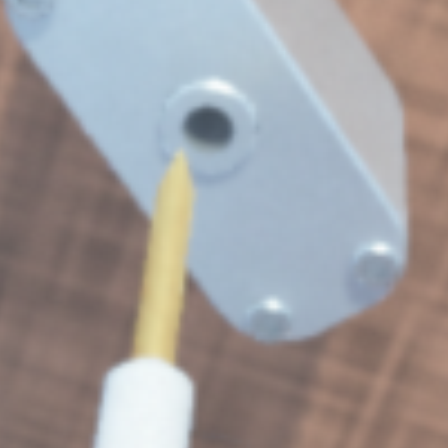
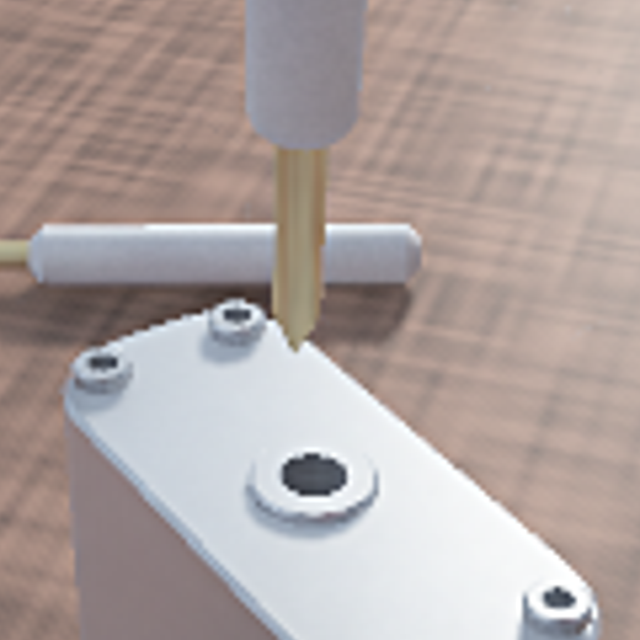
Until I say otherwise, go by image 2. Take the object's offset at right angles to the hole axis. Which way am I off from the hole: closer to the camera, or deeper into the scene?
Deeper into the scene.
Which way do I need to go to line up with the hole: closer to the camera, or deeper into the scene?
Closer to the camera.
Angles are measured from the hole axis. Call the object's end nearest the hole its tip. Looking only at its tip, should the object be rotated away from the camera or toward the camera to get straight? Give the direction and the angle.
Toward the camera, 21°
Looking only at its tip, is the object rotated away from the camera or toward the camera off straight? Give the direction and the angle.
Away from the camera, 21°
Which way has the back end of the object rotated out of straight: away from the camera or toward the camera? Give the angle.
Toward the camera, 21°
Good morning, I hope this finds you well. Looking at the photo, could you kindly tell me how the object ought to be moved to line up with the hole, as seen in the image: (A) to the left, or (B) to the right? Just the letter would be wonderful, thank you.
B
